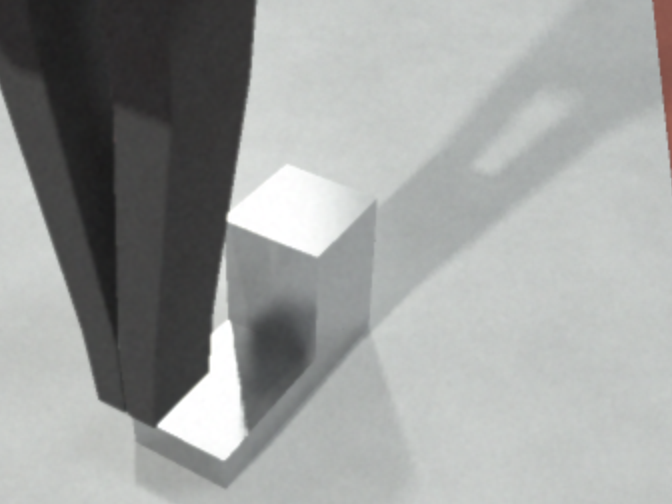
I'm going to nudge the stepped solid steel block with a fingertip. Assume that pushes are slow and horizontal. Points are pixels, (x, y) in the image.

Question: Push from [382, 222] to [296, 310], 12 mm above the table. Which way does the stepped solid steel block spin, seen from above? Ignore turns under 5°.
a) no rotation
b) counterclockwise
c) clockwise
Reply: a
